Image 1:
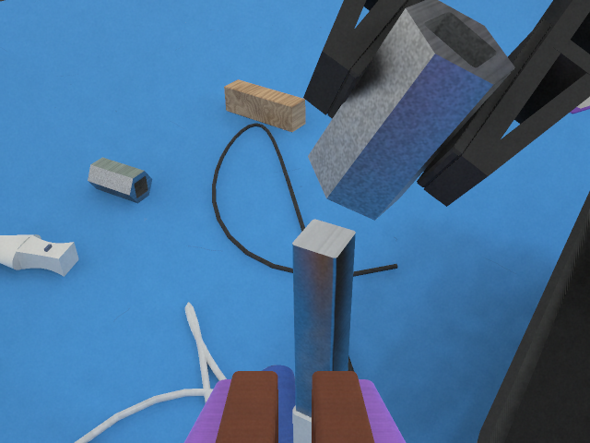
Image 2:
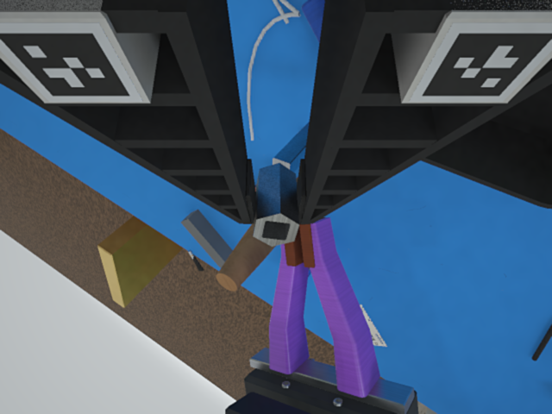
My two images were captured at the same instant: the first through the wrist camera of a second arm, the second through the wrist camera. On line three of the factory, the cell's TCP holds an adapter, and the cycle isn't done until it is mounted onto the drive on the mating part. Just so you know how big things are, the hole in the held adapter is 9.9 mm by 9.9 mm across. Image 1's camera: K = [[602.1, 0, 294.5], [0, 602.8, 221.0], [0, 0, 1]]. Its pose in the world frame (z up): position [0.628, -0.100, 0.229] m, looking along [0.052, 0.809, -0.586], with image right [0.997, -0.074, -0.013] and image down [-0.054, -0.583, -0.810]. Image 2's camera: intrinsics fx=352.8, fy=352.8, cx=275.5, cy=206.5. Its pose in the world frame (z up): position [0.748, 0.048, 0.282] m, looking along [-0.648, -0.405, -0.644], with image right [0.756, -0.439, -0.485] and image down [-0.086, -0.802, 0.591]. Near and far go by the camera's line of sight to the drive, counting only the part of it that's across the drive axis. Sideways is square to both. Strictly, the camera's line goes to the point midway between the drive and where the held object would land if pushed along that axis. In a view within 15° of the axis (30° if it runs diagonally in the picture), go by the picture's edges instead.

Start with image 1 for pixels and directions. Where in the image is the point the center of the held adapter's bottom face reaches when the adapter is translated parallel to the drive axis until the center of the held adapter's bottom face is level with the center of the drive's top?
[350, 233]

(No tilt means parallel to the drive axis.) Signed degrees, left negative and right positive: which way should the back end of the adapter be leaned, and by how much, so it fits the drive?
-26.7°

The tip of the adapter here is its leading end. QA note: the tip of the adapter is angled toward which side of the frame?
Left

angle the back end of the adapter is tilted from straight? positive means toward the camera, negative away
+11.9°

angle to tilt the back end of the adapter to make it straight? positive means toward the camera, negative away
-11.9°

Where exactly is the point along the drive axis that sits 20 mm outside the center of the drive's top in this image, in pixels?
[326, 146]

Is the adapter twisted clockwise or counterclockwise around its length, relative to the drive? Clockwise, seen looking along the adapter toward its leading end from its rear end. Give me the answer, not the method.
Clockwise

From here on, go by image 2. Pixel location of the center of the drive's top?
[280, 168]

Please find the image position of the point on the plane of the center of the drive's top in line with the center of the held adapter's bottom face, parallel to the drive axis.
[288, 165]

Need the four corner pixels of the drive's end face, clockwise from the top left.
[272, 157], [290, 163], [288, 179], [272, 173]

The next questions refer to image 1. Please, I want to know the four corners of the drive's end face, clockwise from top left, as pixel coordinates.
[313, 218], [356, 231], [336, 258], [291, 244]

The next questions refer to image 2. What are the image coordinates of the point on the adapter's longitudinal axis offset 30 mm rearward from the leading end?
[275, 226]

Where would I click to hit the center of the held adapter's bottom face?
[275, 179]

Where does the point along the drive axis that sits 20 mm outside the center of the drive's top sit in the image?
[259, 191]

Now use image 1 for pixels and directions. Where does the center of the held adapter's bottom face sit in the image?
[353, 178]

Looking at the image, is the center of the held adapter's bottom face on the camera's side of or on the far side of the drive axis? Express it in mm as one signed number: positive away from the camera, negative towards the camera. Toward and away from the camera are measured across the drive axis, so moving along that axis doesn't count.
2

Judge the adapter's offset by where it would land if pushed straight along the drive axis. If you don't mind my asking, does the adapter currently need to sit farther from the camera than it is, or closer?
closer

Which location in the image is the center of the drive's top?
[324, 237]

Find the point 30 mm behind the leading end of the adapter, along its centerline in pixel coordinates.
[452, 50]
